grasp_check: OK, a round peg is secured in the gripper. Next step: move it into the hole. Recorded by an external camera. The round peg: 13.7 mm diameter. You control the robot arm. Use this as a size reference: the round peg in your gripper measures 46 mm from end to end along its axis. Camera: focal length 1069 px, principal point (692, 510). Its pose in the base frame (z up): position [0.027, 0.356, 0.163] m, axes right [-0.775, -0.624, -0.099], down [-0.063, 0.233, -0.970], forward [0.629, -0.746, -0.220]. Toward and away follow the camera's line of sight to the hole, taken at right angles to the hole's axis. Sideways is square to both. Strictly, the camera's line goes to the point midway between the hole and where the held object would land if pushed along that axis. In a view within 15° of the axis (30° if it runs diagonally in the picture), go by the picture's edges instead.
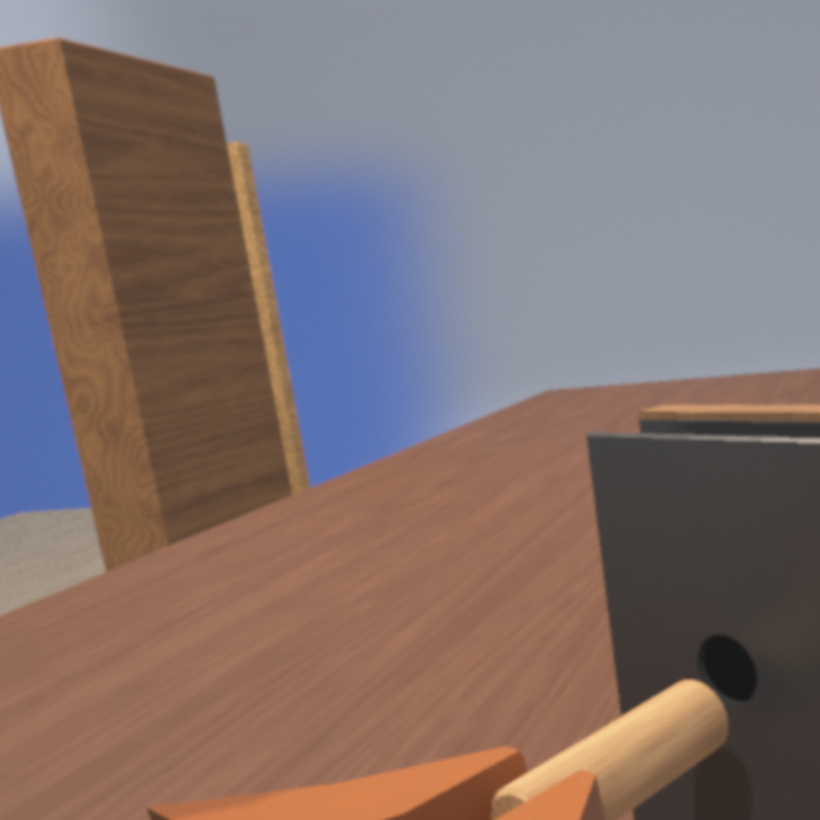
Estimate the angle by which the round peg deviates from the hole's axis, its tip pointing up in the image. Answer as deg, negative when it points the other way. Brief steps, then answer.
Tip at (700, 714)
20 mm back along its center line: (630, 759)
If it were straight, that would be at (626, 758)
The difference has a component of 2.6 px down in the image
At about 6.0 px/mm, that's 2.6 / 6.0 = 0.4 mm
Its tail end leans asin(0.4 / 20) = 1° that way, so its tip points up in the image
So: 1
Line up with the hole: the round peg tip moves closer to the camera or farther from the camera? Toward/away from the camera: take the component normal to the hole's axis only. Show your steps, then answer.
Tip at (700, 714), hole at (726, 669)
Gap along the axis ≈ 8.6 mm
Pushed straight in, it lands at (728, 697)
Its miss has a component of 12.2 px farther from the camera
Scale that way ≈ 3.82 px/mm
Offset = 12.2 / 3.82 = 3.2 mm
So: closer
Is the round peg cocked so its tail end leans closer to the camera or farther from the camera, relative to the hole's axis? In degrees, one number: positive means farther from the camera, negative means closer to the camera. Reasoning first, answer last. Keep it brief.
If it were straight, the round peg would be seen about 46° from end-on
It's seen about 44° from end-on
Its tail end leans 46 - 44 = 2° closer to the camera, so its tip points farther from the camera
So: -2
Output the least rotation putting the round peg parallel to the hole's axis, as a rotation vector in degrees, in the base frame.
[0, 0, -2]
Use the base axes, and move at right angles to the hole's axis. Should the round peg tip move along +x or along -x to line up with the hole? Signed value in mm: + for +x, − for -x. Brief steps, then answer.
Move down in the image ≈ -4.5 mm, along [-0.54, 0.00, -0.84]
Move farther from the camera ≈ -3.2 mm, along [0.84, 0.00, -0.54]
x: -4.5 × -0.54 + -3.2 × 0.84 = -0.3 mm
So: -0.3
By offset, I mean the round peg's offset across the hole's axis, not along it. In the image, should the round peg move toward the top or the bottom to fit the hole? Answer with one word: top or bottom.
top
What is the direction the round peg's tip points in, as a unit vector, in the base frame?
[0.04, -1.00, 0.00]
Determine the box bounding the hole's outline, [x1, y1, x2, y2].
[697, 634, 757, 705]
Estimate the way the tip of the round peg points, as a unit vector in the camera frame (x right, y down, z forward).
[0.59, -0.24, 0.77]
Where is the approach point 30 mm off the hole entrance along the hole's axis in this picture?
(618, 731)
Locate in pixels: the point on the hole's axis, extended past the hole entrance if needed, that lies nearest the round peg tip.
(698, 686)
